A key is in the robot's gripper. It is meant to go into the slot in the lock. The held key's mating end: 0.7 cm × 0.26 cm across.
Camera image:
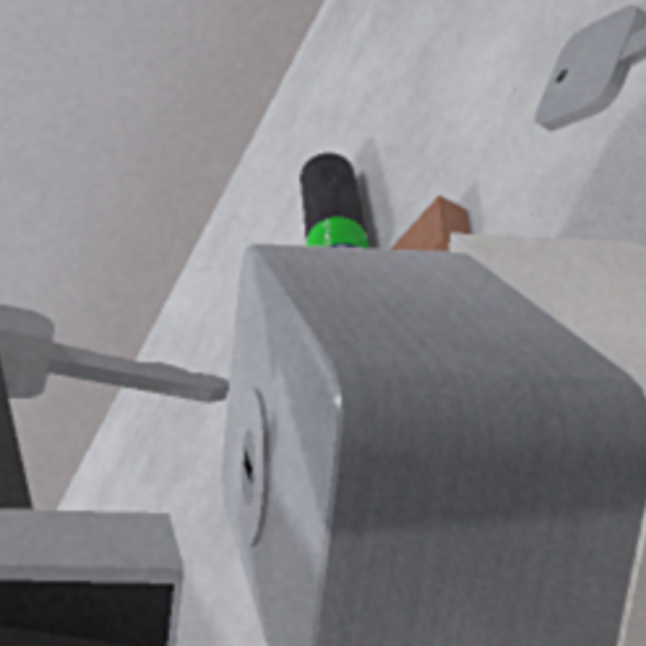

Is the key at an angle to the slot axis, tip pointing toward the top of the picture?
no
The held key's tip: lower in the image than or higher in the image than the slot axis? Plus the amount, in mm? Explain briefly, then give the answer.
Tip at (227, 389), slot at (248, 466)
Gap along the axis ≈ 6.8 mm
Pushed straight in, it lands at (270, 392)
Its miss has a component of 75.3 px toward the top of the picture
Scale that way ≈ 6.05 px/mm
Offset = 75.3 / 6.05 = 12.4 mm
So: higher, 12.4 mm
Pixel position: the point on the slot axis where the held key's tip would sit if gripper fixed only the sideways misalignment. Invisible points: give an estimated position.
(208, 464)
